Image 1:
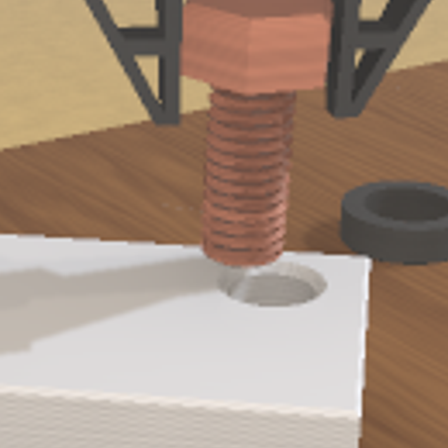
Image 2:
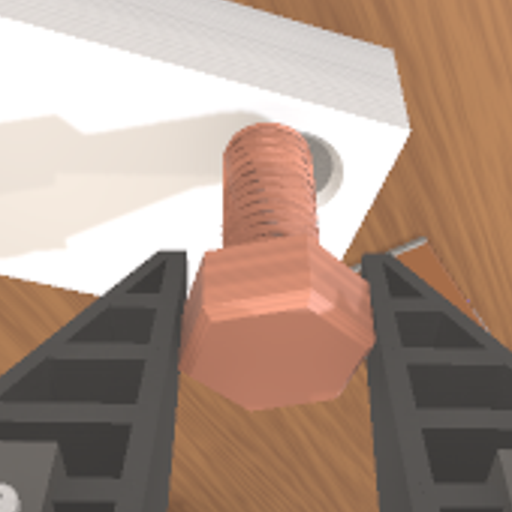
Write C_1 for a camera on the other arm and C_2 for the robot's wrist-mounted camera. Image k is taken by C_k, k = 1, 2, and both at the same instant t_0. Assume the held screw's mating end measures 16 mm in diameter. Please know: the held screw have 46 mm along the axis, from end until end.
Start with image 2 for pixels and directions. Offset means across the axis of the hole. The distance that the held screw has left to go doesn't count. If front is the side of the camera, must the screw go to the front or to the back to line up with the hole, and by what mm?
To the back, 7.3 mm.

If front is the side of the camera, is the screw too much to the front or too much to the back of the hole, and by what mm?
Too much to the front, 7.3 mm.

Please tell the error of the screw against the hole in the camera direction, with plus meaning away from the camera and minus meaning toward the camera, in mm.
-7.3 mm

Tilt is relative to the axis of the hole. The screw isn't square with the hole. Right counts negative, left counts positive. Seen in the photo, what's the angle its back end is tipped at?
-1.9°

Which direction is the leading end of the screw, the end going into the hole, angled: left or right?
left

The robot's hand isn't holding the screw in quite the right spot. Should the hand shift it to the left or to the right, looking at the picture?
It should shift it to the right.

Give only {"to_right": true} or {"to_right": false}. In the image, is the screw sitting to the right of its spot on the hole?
{"to_right": false}

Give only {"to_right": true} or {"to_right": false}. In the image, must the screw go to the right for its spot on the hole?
{"to_right": true}

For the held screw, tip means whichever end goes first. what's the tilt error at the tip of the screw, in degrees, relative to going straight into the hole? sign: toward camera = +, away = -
+2.3°
